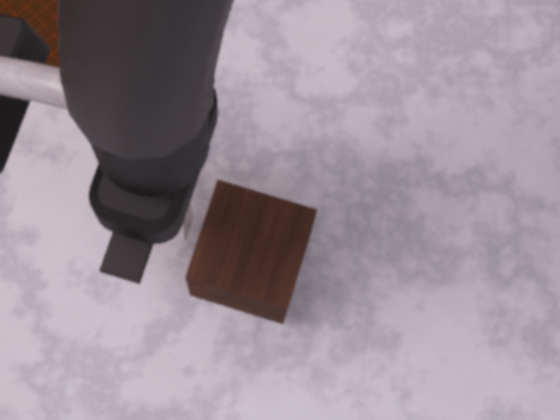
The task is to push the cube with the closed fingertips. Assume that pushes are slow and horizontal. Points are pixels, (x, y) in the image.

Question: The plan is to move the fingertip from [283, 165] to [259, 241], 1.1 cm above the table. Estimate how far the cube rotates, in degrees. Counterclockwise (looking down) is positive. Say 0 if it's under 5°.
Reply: 0
